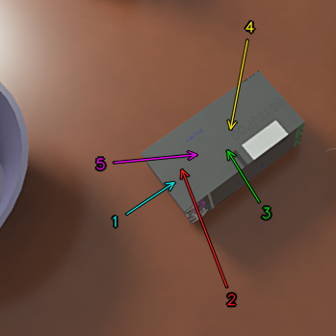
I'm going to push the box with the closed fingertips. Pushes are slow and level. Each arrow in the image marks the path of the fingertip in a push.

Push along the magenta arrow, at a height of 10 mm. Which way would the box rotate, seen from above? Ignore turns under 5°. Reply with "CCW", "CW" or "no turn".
CCW
